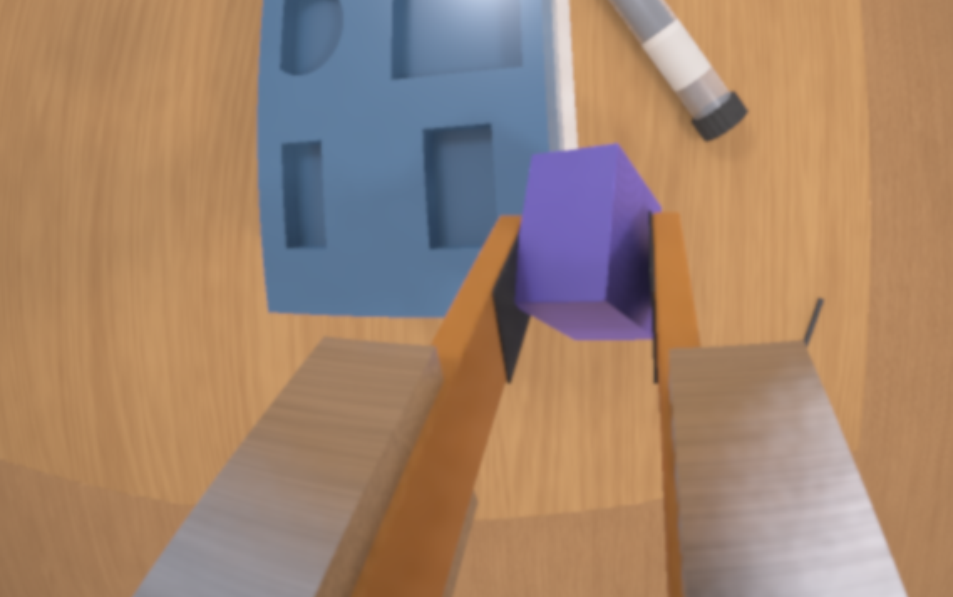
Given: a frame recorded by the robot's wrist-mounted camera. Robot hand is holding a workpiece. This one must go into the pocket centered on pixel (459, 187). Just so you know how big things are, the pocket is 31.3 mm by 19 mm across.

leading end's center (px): (619, 273)
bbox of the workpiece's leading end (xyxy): [575, 207, 661, 340]
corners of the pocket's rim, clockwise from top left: (422, 128), (491, 123), (499, 247), (429, 249)
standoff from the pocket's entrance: 15.6 mm
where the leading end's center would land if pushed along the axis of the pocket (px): (622, 264)
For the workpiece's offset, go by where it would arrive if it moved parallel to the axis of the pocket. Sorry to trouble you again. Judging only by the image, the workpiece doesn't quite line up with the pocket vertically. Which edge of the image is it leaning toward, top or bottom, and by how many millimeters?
Bottom, 18.6 mm
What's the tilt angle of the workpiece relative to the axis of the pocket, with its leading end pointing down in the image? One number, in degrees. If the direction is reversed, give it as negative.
+26
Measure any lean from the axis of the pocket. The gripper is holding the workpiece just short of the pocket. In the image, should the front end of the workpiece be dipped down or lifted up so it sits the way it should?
up
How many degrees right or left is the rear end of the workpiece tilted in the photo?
18° left.
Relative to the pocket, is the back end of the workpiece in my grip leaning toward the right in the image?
No
